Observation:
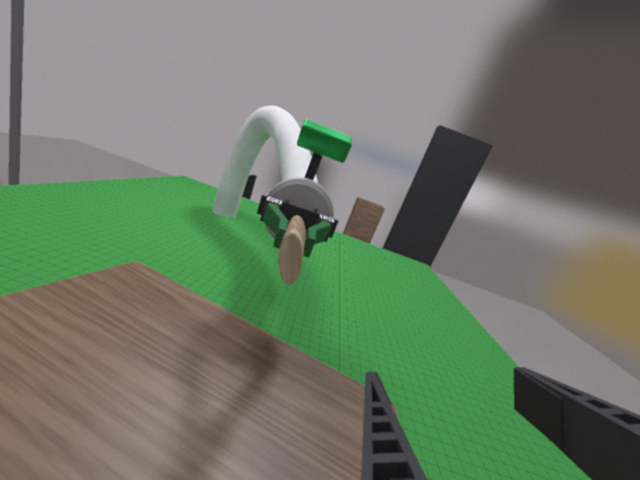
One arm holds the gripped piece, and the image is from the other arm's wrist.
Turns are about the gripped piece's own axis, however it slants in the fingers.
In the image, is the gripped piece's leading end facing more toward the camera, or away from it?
Toward
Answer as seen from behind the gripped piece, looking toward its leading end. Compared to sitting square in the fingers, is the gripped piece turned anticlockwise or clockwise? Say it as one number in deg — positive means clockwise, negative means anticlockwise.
14
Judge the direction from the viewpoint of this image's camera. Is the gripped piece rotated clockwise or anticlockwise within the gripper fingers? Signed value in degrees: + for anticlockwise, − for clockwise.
14
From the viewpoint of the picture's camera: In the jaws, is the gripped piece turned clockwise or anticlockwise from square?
Anticlockwise
